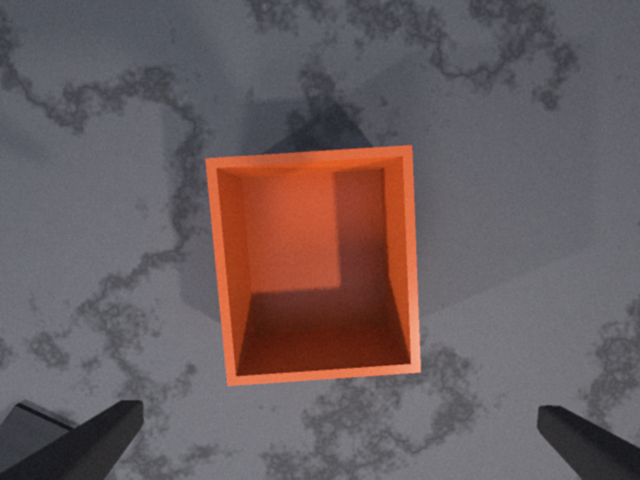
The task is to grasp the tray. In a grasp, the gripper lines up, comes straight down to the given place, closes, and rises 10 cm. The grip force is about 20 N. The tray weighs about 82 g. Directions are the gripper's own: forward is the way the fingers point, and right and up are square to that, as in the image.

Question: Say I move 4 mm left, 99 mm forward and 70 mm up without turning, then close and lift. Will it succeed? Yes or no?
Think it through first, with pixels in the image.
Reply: Open fingertips: (231, 161) and (411, 166)
Their height above the table: 18 mm
Way in: a finger hits the tray at (209, 159).
Answer: No
